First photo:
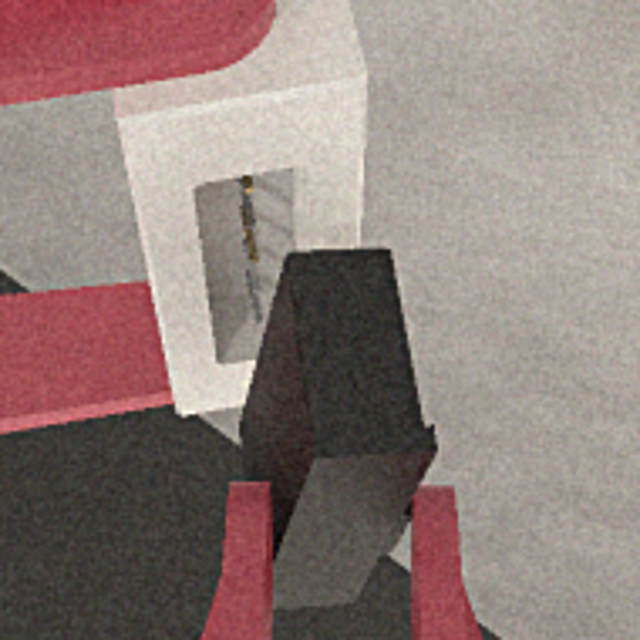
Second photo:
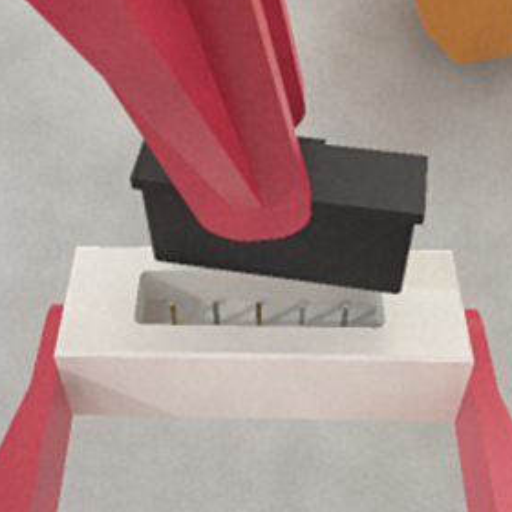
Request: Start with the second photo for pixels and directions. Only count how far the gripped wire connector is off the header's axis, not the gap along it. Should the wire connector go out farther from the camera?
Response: No
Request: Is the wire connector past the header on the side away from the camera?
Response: Yes
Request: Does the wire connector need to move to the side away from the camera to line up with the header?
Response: No
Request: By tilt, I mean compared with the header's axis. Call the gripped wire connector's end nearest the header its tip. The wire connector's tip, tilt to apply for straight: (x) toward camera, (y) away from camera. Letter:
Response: x
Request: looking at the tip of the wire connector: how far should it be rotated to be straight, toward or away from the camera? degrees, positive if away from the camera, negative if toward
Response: -4°
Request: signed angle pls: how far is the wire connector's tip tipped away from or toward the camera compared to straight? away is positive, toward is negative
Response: +4°
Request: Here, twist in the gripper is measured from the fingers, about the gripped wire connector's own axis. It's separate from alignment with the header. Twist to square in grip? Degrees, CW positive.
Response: -10°
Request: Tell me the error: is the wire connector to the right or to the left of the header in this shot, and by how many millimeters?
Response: To the right, 2.6 millimeters
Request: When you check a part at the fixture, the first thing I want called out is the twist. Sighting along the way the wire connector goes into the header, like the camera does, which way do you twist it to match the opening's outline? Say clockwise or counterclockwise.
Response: counterclockwise
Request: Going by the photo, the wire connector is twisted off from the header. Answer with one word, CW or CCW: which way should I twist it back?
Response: CCW
